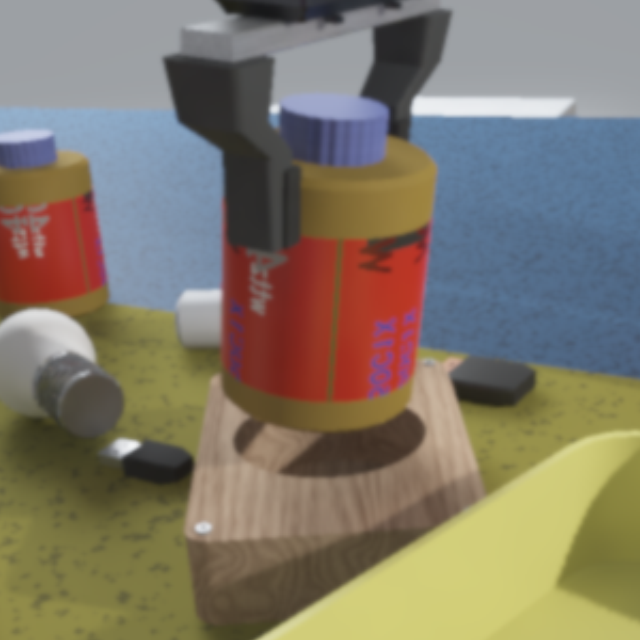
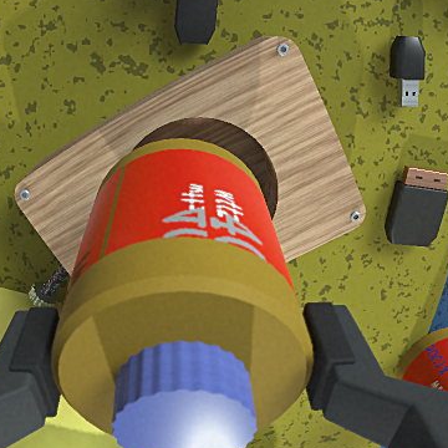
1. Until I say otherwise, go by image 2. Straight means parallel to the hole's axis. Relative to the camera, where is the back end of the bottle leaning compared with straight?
Away from the camera
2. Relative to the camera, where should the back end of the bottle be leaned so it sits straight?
Toward the camera
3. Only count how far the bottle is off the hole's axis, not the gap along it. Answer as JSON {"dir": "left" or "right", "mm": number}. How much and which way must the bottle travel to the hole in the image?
{"dir": "right", "mm": 7.1}
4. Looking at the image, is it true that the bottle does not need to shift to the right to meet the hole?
No
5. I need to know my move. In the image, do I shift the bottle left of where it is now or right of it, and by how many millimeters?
Right of it, 7.1 mm
